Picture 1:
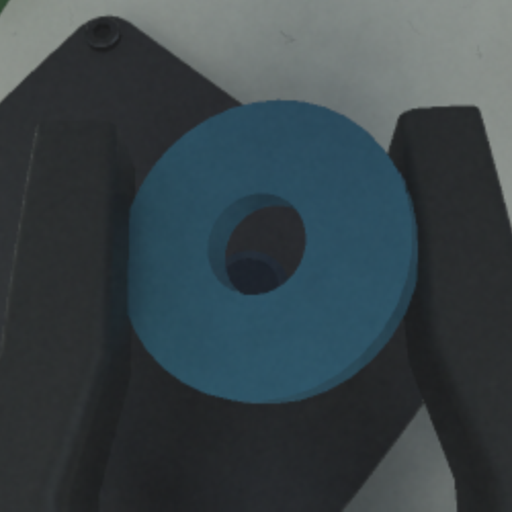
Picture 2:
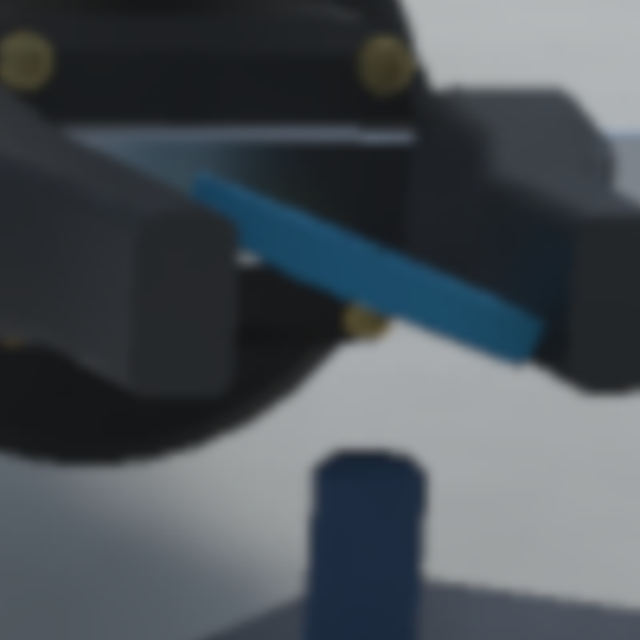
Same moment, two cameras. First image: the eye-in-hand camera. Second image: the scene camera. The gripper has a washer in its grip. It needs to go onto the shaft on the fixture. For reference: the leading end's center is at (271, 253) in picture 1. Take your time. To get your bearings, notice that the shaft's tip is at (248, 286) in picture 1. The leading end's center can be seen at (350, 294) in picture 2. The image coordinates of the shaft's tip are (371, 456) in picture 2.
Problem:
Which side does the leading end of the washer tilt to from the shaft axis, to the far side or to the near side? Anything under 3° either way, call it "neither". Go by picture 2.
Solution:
Near side

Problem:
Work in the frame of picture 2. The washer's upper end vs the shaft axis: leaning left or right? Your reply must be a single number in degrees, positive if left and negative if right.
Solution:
-19.9

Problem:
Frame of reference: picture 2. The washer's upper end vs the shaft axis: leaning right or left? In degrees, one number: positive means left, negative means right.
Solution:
-19.9

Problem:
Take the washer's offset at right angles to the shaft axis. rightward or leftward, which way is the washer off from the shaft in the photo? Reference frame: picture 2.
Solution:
leftward

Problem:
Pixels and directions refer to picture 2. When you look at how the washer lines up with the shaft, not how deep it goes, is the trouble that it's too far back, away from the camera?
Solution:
No

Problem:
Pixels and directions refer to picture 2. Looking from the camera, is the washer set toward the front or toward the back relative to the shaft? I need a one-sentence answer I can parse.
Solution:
It is set toward the front.
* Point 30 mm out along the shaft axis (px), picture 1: (237, 200)
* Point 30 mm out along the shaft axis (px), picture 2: (394, 100)
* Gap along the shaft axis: 13.7 mm
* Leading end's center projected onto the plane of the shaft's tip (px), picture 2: (340, 456)
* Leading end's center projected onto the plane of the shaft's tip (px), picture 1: (271, 285)

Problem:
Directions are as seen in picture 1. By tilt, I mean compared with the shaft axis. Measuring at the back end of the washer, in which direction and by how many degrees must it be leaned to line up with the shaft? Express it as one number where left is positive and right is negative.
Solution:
-21.2°

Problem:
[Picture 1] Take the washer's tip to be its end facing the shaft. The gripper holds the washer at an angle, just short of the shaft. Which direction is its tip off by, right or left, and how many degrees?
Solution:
Right, 21.2 degrees
